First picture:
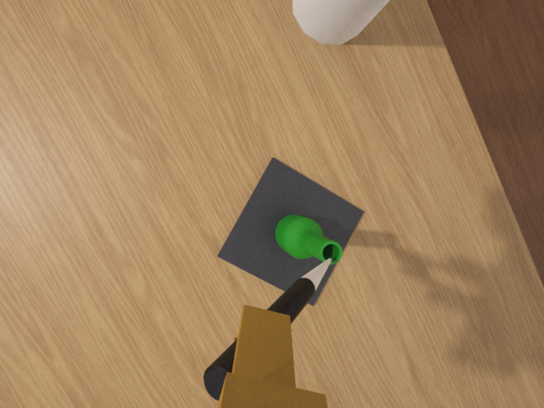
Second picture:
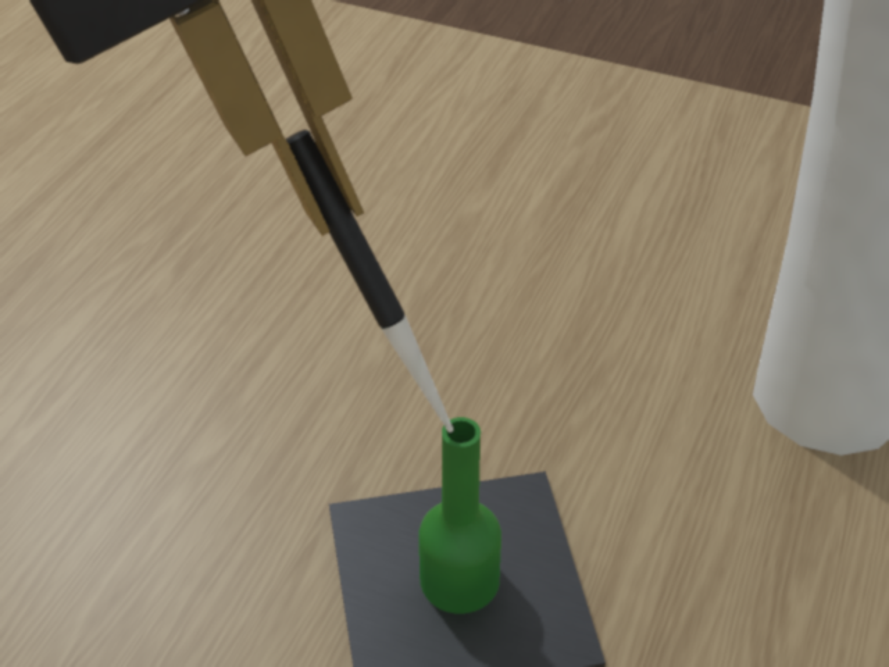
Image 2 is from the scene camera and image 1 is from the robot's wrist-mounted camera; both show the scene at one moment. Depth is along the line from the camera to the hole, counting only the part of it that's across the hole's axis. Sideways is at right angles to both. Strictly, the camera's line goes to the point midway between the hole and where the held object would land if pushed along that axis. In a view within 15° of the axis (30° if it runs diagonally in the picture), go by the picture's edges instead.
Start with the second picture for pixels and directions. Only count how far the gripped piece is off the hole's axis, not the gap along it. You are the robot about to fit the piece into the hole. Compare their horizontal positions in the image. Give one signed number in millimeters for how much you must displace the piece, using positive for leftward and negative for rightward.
-4 mm
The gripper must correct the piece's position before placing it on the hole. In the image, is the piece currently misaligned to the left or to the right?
To the left
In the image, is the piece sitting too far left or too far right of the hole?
Left
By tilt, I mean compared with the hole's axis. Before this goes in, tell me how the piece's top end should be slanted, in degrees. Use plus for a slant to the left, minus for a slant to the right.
-26°
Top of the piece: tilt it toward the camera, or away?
Toward
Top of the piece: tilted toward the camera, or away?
Away
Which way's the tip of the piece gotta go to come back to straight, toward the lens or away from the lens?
Away
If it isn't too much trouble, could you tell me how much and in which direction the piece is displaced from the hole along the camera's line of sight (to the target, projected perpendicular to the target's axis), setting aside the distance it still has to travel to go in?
1 mm toward the camera
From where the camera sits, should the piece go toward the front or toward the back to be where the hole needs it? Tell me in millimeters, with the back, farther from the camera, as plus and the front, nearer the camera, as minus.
+1 mm
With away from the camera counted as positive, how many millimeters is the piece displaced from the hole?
-1 mm
